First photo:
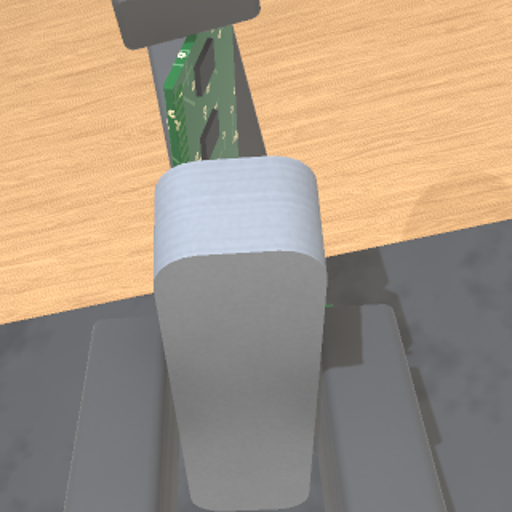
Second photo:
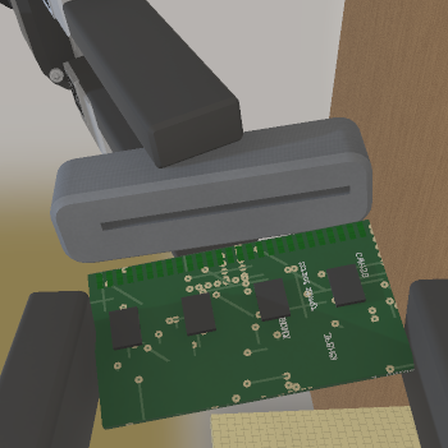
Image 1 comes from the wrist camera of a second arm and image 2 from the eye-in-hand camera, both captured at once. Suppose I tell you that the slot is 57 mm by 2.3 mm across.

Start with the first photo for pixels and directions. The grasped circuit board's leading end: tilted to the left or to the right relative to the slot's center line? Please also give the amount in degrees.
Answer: 17° left
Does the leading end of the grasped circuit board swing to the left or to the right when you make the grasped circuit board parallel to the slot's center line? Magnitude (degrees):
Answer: 17° right
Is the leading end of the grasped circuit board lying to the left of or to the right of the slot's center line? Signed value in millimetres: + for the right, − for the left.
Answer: -7.8
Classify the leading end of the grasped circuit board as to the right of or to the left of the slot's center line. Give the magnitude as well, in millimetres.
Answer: 7.8 mm left
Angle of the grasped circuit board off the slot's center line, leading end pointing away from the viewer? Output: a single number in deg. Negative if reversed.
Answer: -4
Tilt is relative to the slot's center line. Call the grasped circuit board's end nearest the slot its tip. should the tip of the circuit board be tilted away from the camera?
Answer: yes
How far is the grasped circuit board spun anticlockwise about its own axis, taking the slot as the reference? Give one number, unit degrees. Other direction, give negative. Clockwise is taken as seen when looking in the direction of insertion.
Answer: -1
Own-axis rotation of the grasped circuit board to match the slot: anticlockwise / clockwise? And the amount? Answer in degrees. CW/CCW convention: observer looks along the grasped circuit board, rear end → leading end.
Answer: 1° anticlockwise
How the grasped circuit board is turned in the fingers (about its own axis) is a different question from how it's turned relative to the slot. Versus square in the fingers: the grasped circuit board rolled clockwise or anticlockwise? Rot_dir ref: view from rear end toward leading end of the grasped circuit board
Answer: Anticlockwise
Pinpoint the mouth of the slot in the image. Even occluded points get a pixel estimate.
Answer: (233, 332)
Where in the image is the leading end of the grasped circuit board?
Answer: (183, 224)
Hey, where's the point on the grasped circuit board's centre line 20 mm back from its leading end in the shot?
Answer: (214, 148)
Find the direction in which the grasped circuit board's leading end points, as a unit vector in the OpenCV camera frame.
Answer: [-0.30, 0.79, -0.53]
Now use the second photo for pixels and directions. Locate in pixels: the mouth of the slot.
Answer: (224, 208)
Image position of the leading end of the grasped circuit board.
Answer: (227, 248)
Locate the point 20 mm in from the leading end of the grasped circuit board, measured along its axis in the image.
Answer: (245, 337)
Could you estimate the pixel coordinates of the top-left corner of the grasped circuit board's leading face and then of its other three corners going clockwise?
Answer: (91, 273), (364, 219), (363, 224), (93, 277)
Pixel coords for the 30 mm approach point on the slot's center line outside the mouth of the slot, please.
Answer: (231, 300)
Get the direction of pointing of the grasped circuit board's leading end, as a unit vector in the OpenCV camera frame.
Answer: [-0.16, -0.87, 0.47]
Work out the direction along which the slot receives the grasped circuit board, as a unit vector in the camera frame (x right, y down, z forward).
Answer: [-0.03, -0.71, 0.70]
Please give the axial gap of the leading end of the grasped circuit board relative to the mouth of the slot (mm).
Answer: 23.2
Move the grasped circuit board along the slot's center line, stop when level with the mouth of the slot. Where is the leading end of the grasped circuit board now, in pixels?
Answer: (221, 180)
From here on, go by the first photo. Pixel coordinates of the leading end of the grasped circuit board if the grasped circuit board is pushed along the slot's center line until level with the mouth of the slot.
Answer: (184, 336)
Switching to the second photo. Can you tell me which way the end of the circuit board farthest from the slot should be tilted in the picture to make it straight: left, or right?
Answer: Left
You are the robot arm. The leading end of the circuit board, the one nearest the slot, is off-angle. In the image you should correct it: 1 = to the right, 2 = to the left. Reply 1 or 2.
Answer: 1
